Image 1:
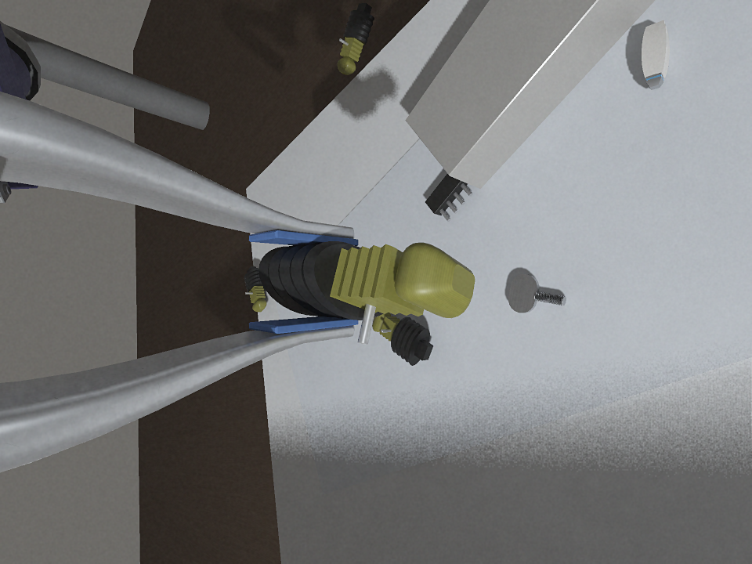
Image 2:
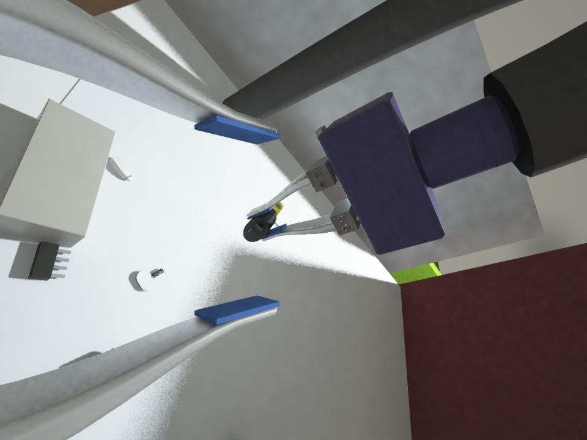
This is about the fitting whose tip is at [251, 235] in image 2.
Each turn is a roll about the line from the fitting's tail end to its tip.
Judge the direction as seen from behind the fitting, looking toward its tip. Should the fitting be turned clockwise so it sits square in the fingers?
No
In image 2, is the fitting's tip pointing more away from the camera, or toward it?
Toward
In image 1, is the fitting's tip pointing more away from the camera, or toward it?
Away
